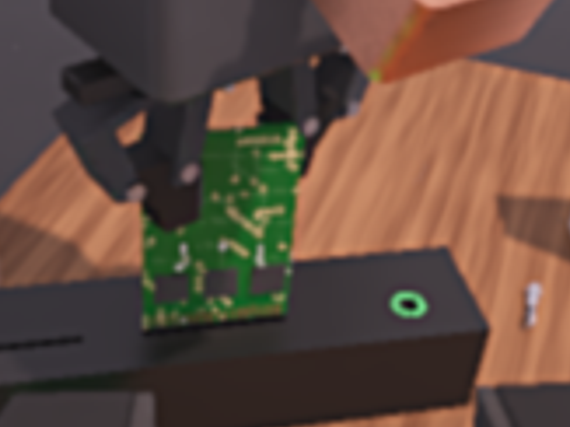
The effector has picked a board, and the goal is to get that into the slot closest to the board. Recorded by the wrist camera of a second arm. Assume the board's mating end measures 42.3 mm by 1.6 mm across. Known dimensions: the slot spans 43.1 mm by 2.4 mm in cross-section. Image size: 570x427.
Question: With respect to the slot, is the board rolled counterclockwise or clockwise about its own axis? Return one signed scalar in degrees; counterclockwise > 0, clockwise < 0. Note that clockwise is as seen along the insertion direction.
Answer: 0
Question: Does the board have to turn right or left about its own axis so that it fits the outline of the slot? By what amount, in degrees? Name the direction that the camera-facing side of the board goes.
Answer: 0°
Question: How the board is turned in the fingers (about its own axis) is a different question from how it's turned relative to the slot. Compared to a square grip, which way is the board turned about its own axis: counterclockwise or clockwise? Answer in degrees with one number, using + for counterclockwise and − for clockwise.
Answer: -25
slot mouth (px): x=215, y=325
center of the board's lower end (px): x=215, y=318
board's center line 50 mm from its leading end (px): x=221, y=181
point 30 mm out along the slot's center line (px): x=218, y=247
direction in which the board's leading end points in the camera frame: [-0.06, 0.76, 0.65]
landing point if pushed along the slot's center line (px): x=214, y=324
